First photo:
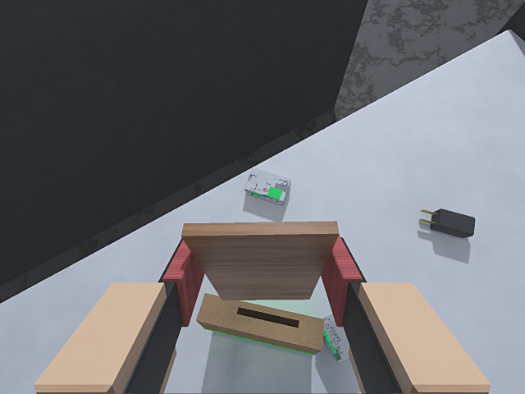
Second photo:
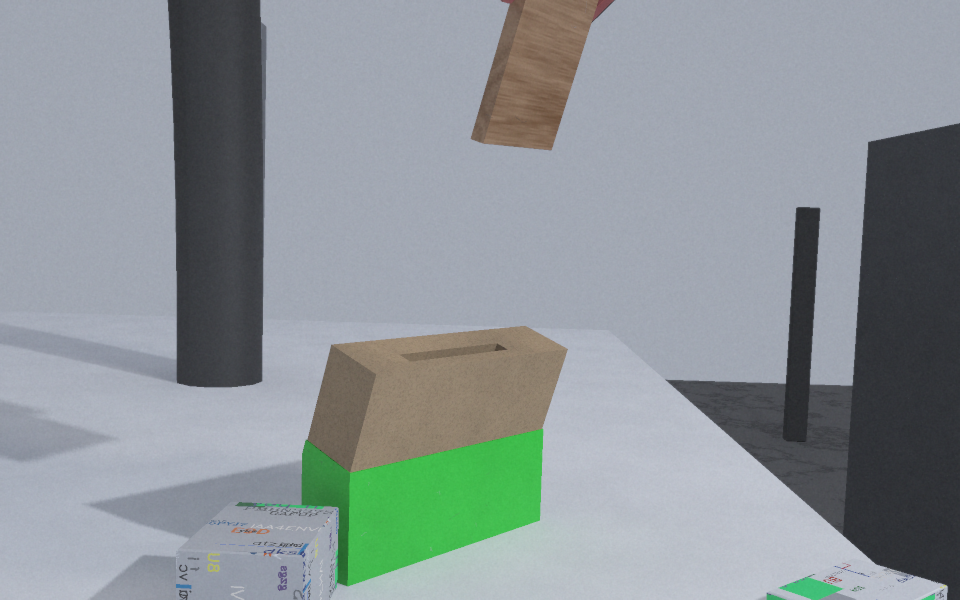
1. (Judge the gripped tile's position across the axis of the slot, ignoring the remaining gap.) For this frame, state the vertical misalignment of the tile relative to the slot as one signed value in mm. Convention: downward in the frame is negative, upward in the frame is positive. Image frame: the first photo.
-3 mm

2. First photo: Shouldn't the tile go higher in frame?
Yes

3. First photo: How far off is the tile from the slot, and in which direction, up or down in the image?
3 mm down

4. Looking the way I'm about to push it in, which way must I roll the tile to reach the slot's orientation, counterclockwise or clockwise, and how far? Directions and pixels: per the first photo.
Clockwise, 12°.

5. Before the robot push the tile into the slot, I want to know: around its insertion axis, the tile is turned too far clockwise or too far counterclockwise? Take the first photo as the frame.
Too far counterclockwise

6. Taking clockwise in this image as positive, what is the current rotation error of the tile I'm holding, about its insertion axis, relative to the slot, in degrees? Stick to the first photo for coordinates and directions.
-12°

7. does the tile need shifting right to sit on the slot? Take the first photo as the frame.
yes

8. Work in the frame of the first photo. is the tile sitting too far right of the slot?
no

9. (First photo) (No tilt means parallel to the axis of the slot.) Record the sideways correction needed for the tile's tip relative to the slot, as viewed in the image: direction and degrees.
Left, 2°

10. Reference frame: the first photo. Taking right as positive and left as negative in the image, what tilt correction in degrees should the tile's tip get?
-2°

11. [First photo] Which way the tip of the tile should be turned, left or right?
It should be turned to the left.
